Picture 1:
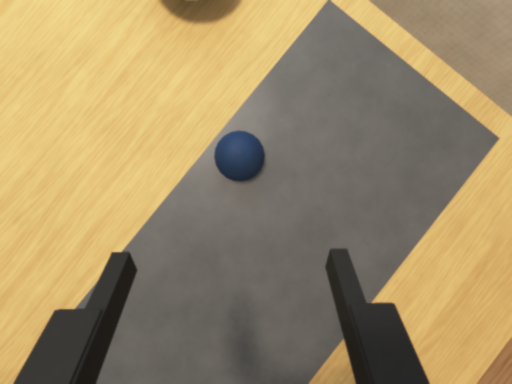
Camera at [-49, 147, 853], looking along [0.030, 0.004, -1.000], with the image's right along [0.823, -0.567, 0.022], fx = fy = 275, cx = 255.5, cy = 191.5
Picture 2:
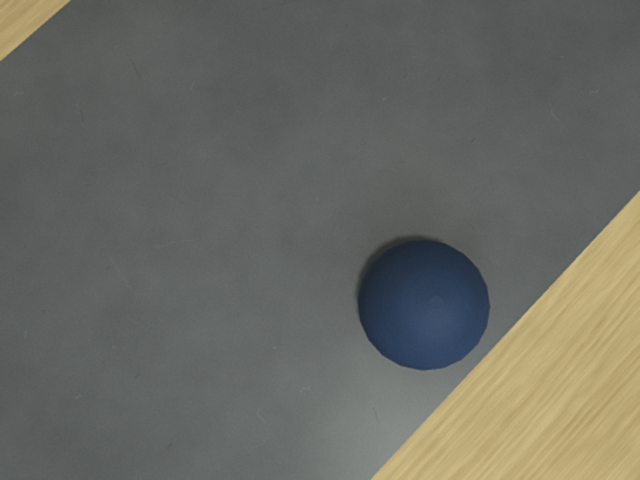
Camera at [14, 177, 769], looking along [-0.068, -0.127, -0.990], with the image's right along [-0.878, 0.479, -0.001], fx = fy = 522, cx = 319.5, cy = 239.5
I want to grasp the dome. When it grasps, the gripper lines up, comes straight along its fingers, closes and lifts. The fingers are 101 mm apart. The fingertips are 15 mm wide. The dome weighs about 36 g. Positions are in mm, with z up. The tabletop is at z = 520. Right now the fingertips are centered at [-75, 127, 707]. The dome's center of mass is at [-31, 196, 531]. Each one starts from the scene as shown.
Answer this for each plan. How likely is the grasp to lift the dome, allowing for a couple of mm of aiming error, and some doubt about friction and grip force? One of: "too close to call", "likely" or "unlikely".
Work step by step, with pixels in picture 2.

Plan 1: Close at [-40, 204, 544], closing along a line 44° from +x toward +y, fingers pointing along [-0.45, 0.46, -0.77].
Open fingertips: [429, 428] and [490, 199]
Their height above the table: 24 mm
Way in: clear.
The fingers overlap it by 15 mm from their tips.
They meet a corner or a slope.
That's too steep for friction to hold.
Answer: unlikely

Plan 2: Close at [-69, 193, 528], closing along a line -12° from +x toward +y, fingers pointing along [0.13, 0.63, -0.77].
Open fingertips: [390, 290] and [596, 228]
Their height above the table: 8 mm
Way in: a finger hits the dome at [387, 276].
Answer: unlikely
